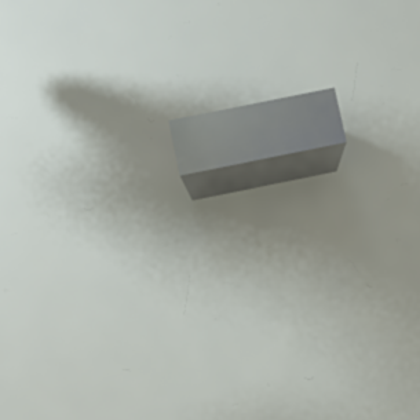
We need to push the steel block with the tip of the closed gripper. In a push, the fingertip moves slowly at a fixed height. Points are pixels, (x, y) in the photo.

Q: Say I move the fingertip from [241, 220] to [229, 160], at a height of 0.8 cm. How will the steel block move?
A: It slides, and turns clockwise by about 25° (seen from above).
